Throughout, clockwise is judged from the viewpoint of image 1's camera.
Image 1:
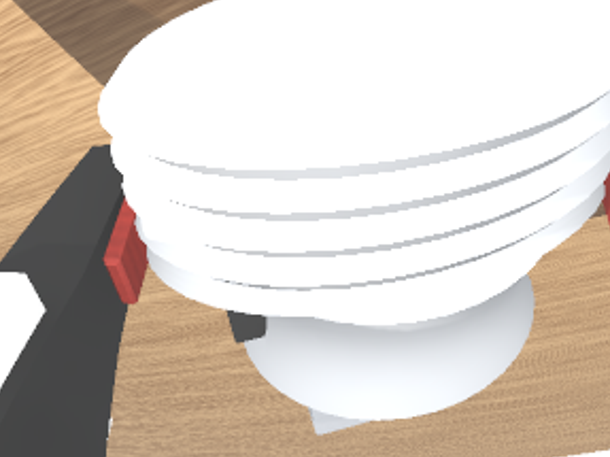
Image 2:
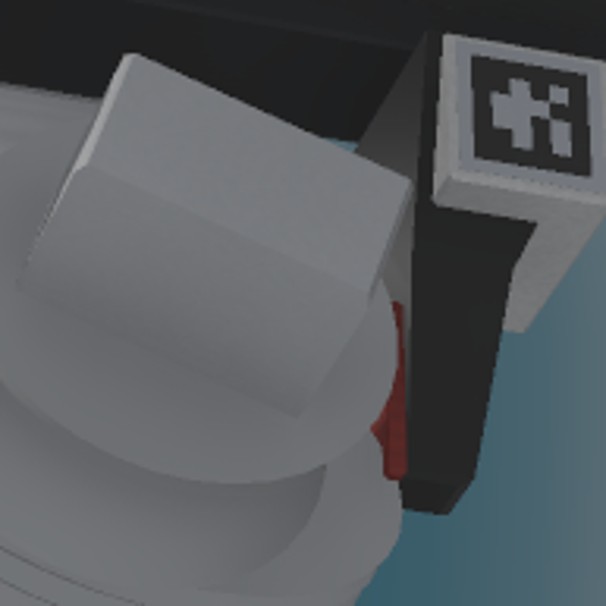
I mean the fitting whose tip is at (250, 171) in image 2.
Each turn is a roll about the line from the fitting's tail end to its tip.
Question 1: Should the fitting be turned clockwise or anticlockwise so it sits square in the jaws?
Clockwise

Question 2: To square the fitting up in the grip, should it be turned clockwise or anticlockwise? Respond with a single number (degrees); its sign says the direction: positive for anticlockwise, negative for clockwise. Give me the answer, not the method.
-18
